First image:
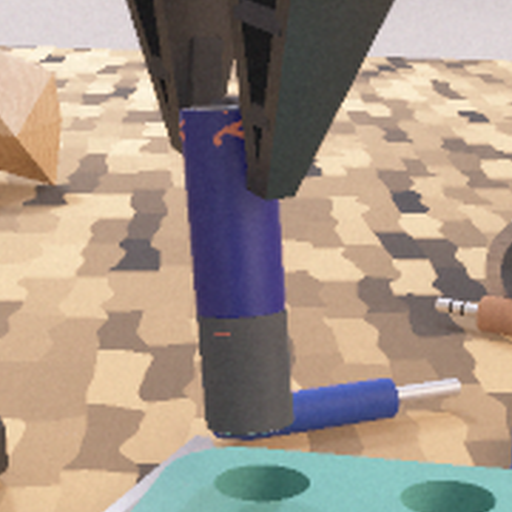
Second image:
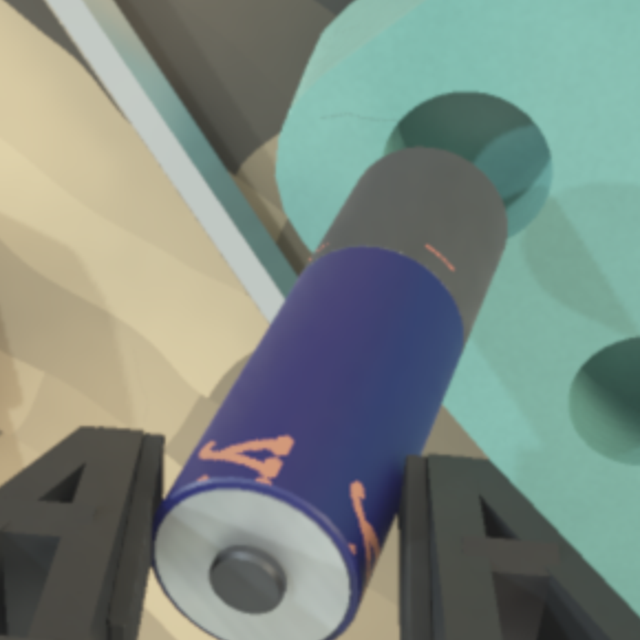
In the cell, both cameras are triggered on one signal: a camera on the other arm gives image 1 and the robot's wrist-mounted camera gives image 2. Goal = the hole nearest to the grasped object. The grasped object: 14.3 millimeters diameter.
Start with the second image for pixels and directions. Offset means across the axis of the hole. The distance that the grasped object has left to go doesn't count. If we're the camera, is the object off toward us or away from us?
away from us

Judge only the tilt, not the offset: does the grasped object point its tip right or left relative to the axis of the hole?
Right

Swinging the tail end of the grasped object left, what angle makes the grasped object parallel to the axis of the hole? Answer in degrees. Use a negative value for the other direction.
-8
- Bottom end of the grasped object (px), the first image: (250, 425)
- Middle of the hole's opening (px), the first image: (262, 482)
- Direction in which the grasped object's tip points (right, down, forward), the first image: [0.04, 0.95, 0.30]
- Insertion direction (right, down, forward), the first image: [-0.04, 0.91, 0.40]
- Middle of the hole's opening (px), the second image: (466, 172)
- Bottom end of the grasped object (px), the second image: (428, 221)
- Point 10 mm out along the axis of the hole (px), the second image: (457, 223)
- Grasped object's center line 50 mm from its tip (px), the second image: (250, 573)
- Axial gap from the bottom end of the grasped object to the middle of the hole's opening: 9 mm
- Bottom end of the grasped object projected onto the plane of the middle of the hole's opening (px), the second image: (437, 173)
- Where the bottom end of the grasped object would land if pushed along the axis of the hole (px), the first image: (250, 478)

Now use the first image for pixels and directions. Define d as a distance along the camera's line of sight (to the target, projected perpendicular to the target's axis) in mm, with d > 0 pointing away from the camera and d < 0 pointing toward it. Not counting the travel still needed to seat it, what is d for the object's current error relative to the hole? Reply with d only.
2

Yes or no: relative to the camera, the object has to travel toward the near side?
Yes
